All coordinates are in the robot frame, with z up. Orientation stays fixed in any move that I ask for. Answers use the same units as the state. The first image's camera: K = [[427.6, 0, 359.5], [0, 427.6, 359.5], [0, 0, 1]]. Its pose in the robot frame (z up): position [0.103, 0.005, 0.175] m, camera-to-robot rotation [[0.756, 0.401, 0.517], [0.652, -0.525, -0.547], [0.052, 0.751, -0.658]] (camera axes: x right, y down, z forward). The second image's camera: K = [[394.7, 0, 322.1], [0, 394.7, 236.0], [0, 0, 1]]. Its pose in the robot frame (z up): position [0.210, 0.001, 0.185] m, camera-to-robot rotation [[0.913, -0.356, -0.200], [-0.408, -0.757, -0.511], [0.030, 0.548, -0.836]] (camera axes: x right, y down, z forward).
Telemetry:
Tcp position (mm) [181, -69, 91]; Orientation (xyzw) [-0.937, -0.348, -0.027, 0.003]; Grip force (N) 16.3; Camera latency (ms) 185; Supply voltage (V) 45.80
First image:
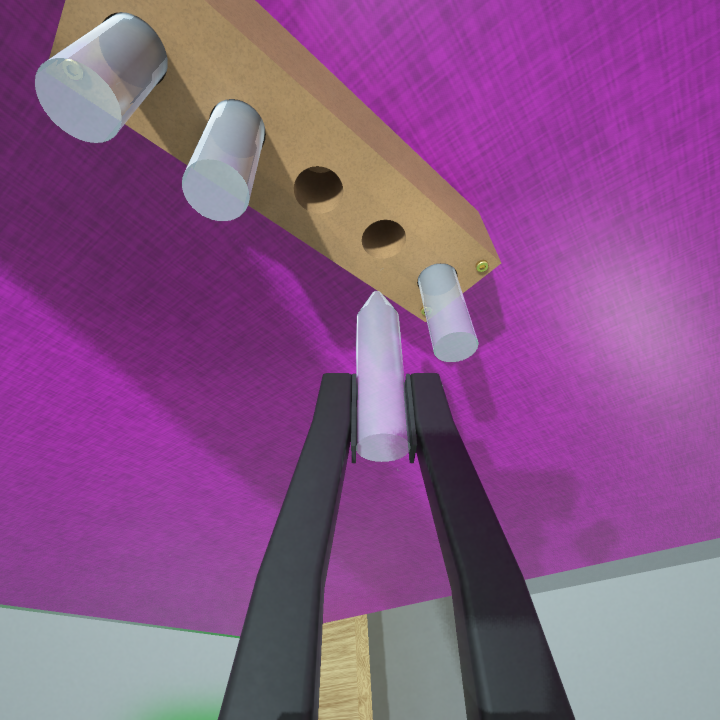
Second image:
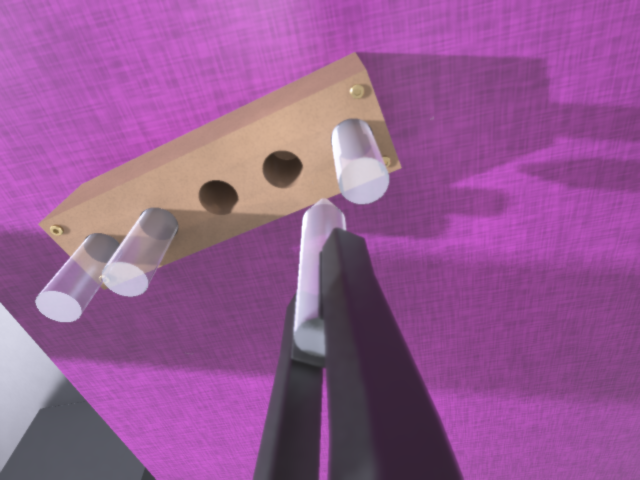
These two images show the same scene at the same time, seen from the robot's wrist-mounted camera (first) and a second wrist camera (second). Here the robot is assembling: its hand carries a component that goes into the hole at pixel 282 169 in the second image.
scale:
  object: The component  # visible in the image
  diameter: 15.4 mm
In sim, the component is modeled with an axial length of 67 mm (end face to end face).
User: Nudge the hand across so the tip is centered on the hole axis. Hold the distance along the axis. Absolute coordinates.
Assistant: [171, -53, 91]
